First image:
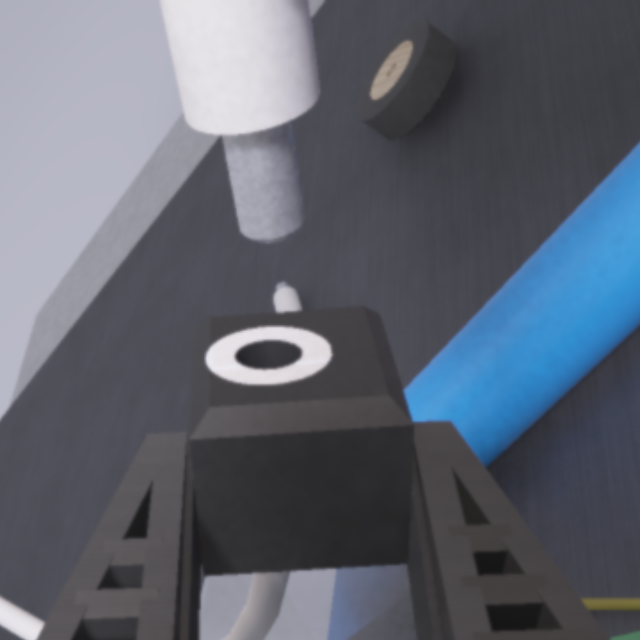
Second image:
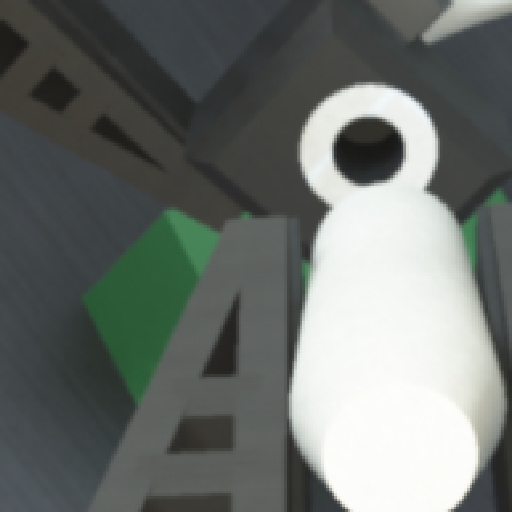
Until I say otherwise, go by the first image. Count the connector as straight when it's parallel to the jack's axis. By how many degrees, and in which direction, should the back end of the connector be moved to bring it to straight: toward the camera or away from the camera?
8.2°, away from the camera
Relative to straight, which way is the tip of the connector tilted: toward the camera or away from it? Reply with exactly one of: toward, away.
away
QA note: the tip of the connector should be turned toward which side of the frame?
Left
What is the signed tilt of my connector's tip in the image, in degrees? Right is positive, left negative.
6.5°
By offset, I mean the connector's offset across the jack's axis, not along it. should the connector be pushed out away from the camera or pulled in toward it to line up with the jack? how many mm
pulled in toward the camera, 2.7 mm
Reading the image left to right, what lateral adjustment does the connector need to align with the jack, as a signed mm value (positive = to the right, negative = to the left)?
-0.9 mm
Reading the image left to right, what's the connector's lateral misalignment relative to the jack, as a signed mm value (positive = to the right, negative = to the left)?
+0.9 mm
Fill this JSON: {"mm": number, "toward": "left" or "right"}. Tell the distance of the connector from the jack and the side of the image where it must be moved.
{"mm": 0.9, "toward": "left"}
